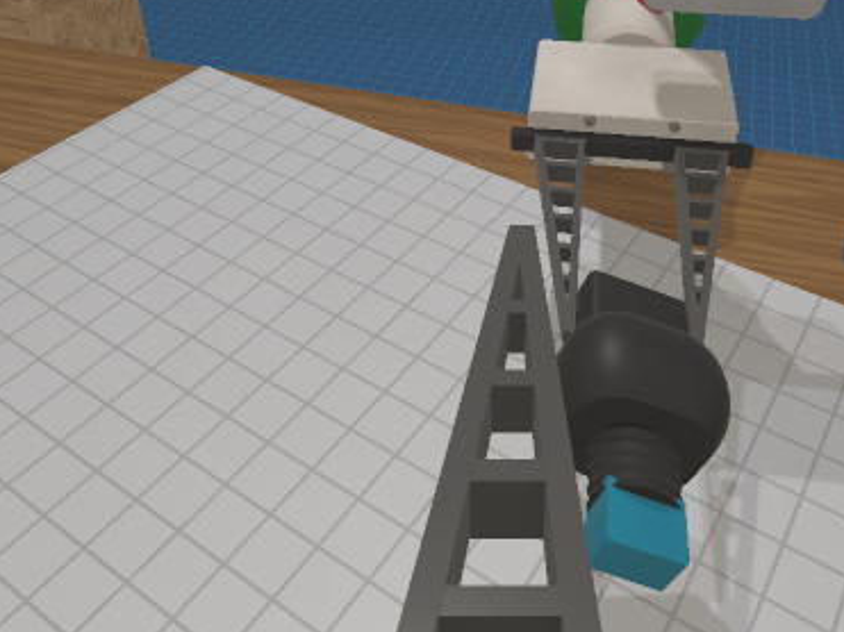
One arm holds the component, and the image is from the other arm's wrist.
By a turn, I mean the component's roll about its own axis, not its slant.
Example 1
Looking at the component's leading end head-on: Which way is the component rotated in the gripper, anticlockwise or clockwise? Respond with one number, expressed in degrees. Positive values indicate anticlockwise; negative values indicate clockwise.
-19.2

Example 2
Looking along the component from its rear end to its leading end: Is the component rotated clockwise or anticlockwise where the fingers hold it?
anticlockwise
